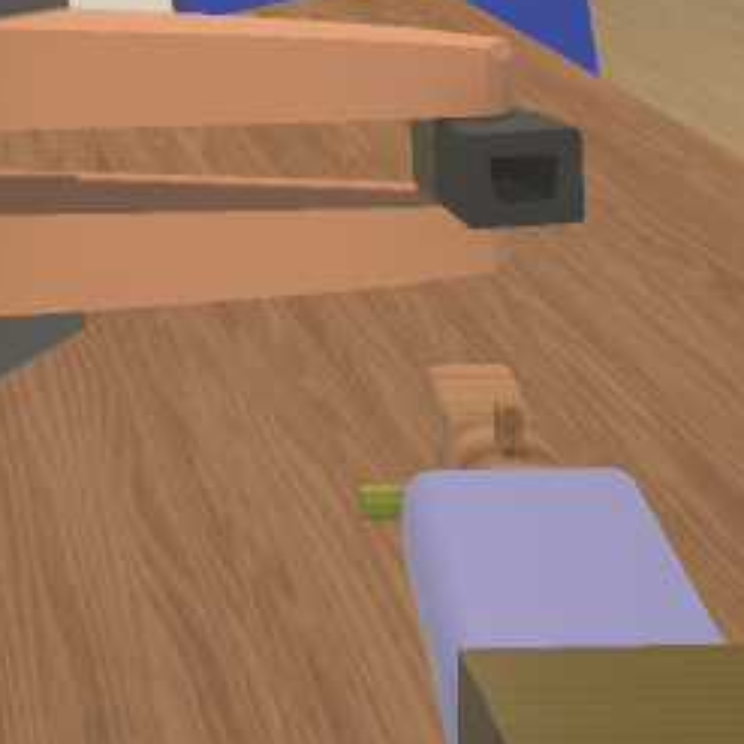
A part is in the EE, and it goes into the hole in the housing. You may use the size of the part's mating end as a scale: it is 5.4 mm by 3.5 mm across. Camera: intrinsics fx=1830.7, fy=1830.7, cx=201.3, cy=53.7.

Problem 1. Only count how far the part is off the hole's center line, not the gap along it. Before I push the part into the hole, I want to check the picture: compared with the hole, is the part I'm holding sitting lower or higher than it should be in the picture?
lower

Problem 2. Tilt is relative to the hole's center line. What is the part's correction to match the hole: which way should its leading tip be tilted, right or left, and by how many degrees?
Left, 4 degrees

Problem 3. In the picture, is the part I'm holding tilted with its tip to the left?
No

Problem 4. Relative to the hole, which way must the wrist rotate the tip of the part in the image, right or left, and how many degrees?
Left, 4 degrees

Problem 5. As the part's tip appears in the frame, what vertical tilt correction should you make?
Tip tilted down

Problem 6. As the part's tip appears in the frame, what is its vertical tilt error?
Tip tilted up

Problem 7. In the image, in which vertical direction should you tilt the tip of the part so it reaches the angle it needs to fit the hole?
Down

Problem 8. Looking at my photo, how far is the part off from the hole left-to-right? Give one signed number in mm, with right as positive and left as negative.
-10 mm
